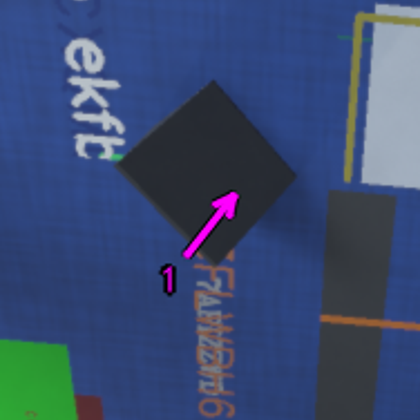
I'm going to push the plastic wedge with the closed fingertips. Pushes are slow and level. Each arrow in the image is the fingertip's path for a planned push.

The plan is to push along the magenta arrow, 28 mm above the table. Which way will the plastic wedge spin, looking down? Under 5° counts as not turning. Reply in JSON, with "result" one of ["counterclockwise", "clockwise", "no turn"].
{"result": "counterclockwise"}

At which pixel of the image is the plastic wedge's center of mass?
(209, 171)

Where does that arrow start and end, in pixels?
From (187, 254) to (233, 196)
